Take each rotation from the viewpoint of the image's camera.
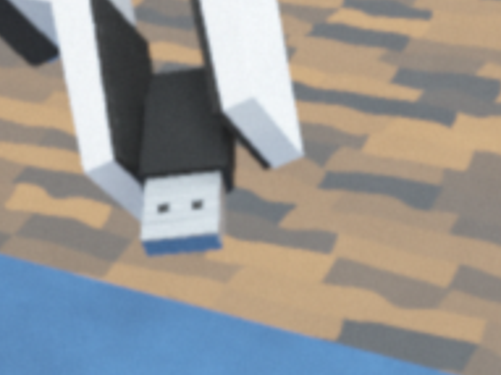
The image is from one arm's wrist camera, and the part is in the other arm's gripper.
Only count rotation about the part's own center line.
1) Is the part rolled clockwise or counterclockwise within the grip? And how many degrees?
clockwise, 16.0°
